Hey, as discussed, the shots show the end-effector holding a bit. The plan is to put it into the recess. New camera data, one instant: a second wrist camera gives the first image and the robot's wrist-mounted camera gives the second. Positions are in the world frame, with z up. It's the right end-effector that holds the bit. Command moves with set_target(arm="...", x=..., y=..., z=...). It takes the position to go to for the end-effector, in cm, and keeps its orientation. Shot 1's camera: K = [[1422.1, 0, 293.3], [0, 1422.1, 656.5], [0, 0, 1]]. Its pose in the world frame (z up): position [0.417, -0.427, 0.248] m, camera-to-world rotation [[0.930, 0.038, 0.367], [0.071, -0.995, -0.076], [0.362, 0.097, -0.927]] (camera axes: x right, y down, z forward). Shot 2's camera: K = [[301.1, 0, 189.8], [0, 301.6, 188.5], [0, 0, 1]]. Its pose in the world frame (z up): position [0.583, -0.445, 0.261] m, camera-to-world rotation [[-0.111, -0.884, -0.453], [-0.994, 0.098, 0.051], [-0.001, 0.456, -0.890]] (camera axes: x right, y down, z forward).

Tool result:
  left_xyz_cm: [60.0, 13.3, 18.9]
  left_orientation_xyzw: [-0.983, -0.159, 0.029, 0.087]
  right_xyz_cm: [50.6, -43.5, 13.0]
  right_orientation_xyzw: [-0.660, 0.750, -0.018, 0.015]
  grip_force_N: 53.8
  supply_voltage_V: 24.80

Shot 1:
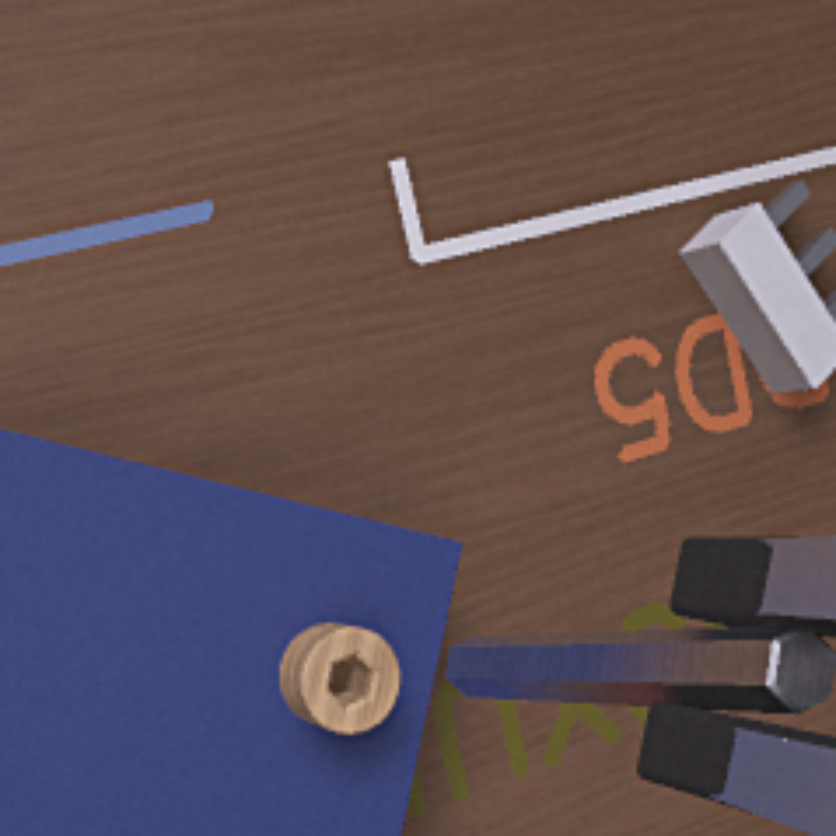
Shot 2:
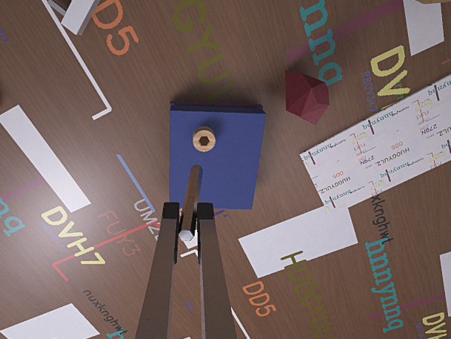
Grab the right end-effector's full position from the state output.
[50.6, -43.5, 13.0]

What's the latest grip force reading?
53.8 N

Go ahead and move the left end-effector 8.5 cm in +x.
set_target(arm="left", x=68.5, y=13.3, z=18.9)

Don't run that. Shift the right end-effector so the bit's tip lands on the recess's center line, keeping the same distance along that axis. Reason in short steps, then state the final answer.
Now at [50.6, -43.5, 13.0]
Move by [0.3, -0.7, 0.0]
x: 50.6 + 0.3 = 50.9
y: -43.5 - 0.7 = -44.2
z: 13.0 + 0.0 = 13.0
Answer: set_target(arm="right", x=50.9, y=-44.2, z=13.0)
